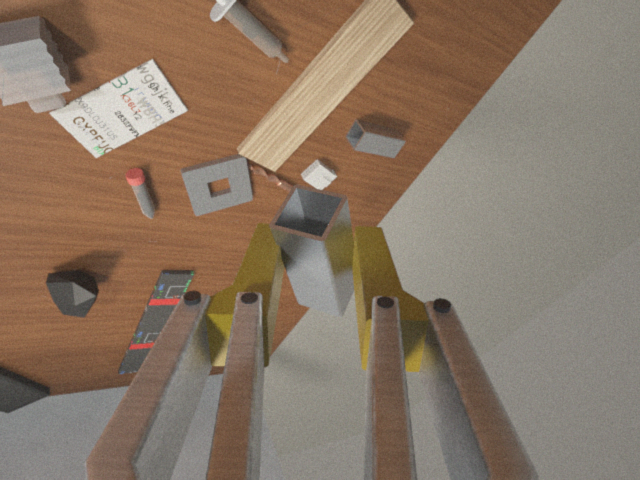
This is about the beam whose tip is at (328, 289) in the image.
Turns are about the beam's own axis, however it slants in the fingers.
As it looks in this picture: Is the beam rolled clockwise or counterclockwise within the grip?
clockwise
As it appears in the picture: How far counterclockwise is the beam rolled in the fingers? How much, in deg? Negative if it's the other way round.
-23
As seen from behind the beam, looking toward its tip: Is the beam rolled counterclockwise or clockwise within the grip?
clockwise
